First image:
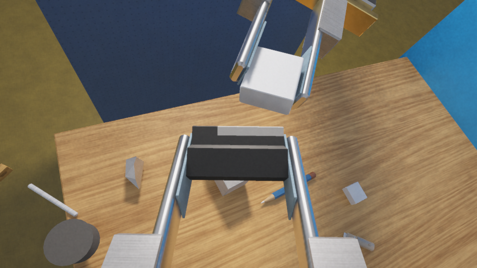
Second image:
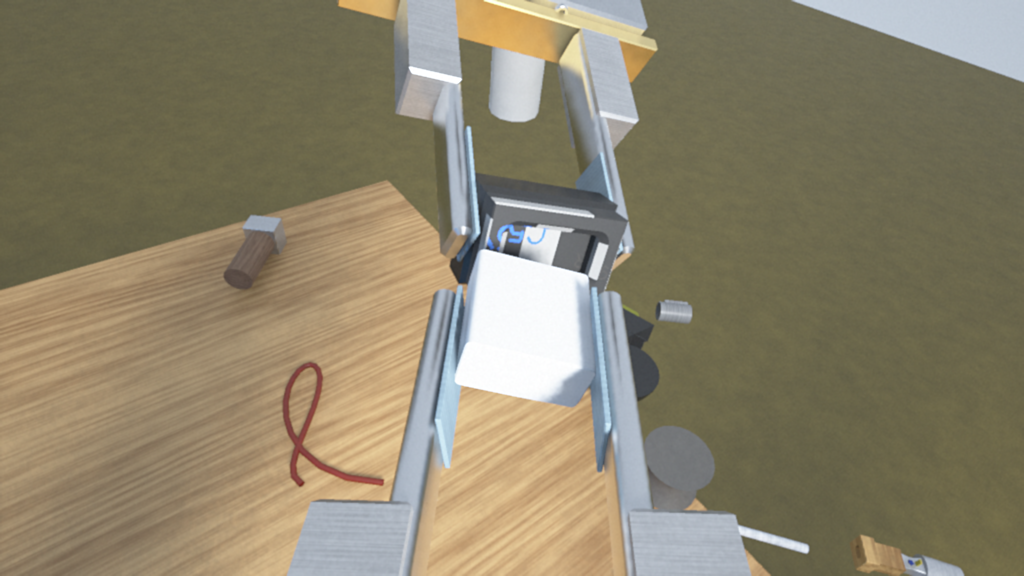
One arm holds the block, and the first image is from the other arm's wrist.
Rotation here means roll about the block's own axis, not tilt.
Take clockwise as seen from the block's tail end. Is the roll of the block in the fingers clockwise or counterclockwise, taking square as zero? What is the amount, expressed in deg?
17° clockwise
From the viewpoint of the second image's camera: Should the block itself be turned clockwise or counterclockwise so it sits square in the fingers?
counterclockwise
